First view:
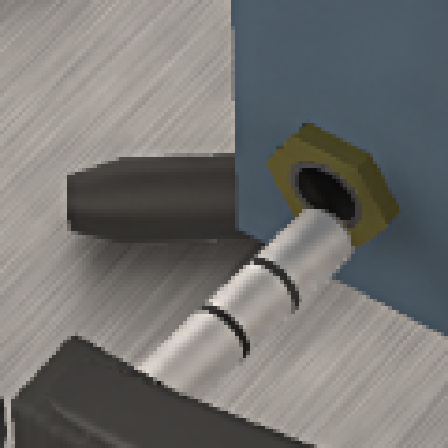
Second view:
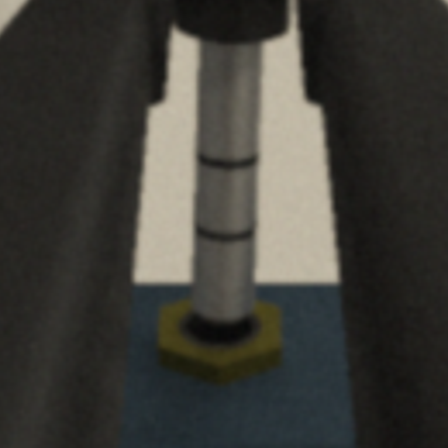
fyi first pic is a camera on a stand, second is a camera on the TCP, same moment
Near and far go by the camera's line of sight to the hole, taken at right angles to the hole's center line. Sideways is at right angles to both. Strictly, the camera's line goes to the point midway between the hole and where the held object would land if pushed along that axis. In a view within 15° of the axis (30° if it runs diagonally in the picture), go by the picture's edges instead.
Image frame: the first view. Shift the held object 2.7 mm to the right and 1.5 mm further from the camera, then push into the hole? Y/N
No. That move goes the wrong way. Tilt the held object's rear end 5 degrees to the right, pivoting on its tip. Move the held object 2.7 mm to the left and 1.5 mm further from the camera. Then push it straight in.
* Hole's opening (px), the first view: [325, 194]
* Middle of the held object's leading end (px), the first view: [332, 229]
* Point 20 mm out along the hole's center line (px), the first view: [208, 330]
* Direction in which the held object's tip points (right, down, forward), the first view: [0.65, -0.60, 0.46]
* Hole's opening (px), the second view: [219, 326]
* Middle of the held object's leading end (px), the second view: [222, 312]
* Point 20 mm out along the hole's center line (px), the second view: [218, 148]
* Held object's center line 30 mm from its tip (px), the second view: [231, 25]
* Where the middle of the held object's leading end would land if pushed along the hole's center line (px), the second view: [222, 343]
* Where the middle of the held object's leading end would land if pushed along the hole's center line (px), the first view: [352, 205]
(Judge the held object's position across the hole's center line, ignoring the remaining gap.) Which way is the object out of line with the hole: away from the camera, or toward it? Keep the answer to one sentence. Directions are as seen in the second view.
It is out of line toward the camera.
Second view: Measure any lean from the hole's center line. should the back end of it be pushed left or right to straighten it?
left
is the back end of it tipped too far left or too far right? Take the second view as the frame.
right
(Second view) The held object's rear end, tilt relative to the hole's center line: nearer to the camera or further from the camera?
Further
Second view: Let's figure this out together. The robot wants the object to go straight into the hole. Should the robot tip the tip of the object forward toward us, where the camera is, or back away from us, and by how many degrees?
Back away from us, 5 degrees.
